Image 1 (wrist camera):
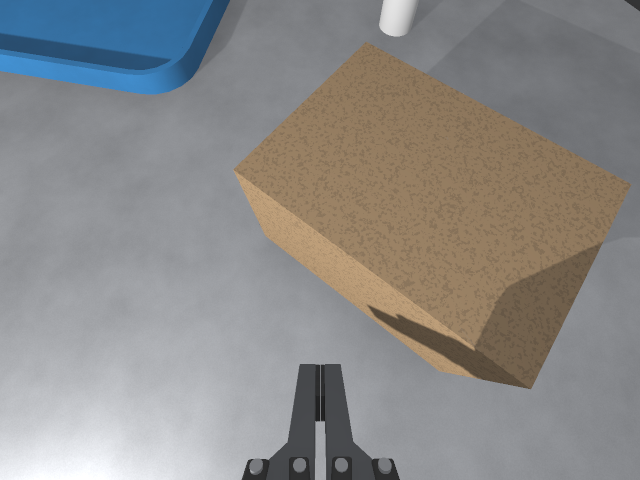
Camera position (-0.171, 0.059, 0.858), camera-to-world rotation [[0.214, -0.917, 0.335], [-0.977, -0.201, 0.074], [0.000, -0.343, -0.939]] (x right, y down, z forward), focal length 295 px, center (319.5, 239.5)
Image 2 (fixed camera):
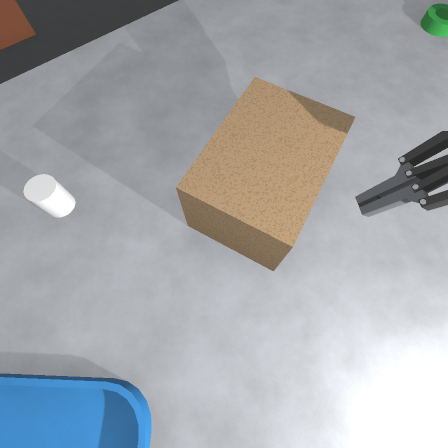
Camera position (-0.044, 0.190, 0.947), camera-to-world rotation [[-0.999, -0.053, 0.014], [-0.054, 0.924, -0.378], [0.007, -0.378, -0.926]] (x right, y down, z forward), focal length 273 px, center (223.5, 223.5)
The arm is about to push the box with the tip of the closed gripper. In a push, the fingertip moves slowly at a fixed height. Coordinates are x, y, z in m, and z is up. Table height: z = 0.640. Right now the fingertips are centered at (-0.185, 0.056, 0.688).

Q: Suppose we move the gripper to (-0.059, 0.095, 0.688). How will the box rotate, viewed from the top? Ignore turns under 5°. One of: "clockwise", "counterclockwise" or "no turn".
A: clockwise
